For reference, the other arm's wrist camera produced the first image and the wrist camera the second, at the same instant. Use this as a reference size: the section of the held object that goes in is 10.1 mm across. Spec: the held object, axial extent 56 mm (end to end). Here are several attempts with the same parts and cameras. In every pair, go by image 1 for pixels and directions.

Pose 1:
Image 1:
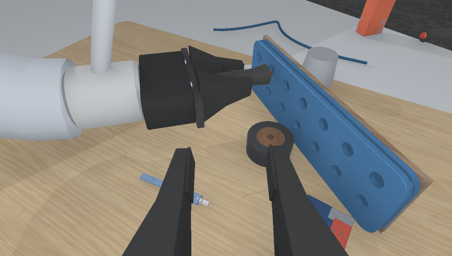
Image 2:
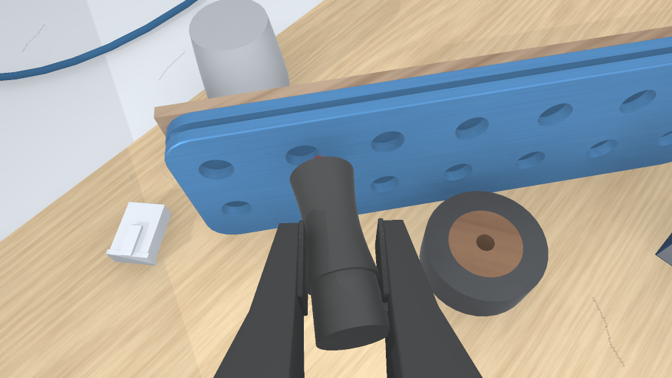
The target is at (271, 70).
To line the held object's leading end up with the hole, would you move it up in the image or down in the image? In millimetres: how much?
2.5 mm up

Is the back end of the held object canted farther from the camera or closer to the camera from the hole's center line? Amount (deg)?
2 degrees closer

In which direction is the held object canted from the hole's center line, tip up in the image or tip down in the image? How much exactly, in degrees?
1 degree down

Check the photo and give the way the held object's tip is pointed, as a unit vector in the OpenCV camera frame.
[0.92, -0.24, 0.32]

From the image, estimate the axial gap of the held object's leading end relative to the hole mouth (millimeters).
2.8

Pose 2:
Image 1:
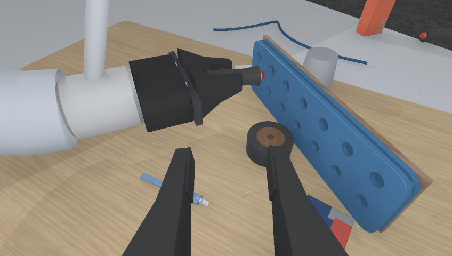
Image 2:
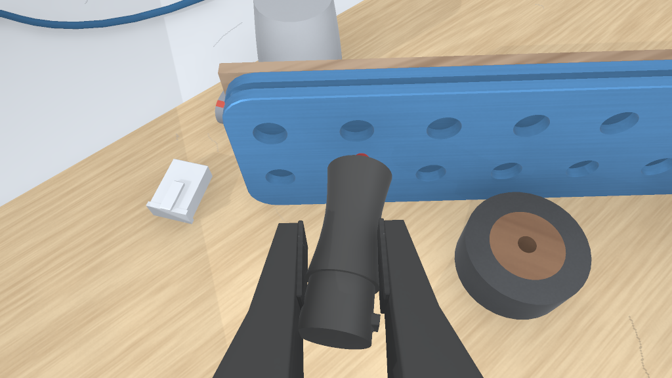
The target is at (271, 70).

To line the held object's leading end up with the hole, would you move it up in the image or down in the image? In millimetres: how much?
2.9 mm up

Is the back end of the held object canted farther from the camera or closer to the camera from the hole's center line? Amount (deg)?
8 degrees farther

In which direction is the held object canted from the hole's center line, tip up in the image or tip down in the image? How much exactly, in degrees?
6 degrees down

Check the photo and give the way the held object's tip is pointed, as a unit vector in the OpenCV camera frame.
[0.98, -0.12, 0.16]

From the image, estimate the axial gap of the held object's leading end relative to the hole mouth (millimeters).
8.2

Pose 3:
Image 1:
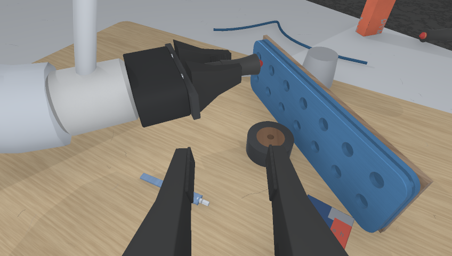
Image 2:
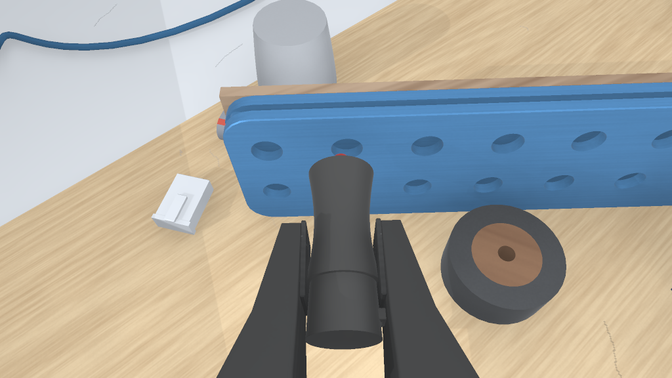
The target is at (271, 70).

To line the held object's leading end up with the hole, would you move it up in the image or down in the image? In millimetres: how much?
8.9 mm down

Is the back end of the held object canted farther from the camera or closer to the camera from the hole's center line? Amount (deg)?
1 degree farther

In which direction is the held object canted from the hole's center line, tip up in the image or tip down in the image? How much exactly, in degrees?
0 degrees

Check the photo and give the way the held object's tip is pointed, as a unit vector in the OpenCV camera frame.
[0.93, -0.24, 0.27]

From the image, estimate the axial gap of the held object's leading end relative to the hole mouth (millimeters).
10.5

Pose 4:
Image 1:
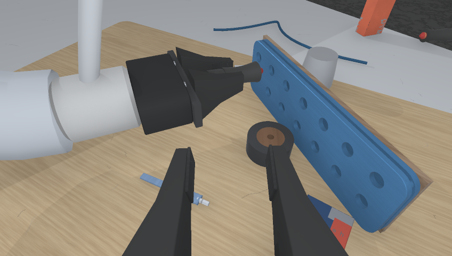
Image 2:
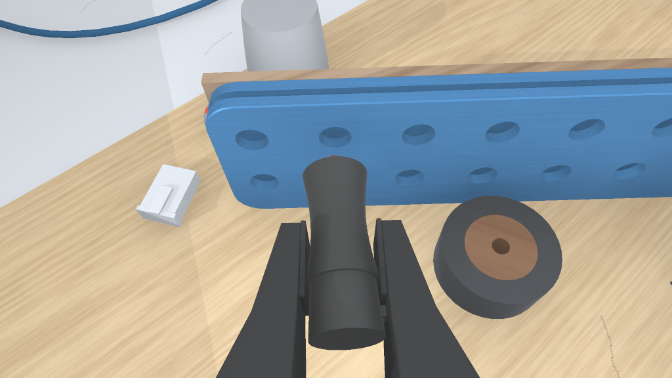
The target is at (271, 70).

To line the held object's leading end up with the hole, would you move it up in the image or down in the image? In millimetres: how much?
1.9 mm down

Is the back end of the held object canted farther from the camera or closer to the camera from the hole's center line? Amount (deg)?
3 degrees closer

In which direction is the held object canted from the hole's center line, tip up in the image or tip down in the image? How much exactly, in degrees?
1 degree down

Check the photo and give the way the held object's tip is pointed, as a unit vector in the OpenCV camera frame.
[0.91, -0.25, 0.33]

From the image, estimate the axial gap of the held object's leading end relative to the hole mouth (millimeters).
10.2

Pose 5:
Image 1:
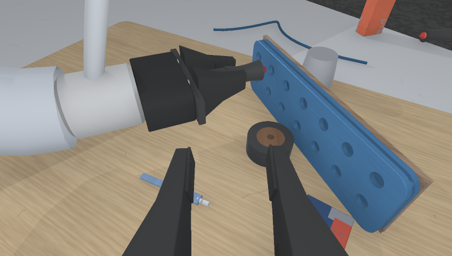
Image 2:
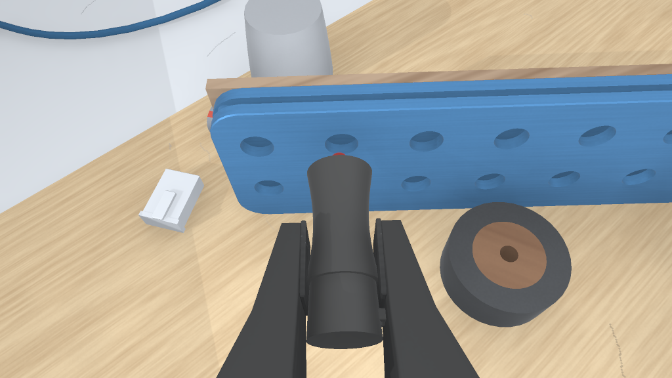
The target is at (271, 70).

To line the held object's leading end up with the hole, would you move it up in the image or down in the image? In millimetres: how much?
2.7 mm down

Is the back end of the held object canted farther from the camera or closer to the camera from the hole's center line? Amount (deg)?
0 degrees

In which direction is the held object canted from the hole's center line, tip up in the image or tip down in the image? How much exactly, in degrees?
0 degrees

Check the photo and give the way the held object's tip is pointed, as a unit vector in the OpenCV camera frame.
[0.93, -0.25, 0.28]

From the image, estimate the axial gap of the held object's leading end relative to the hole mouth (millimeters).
6.6
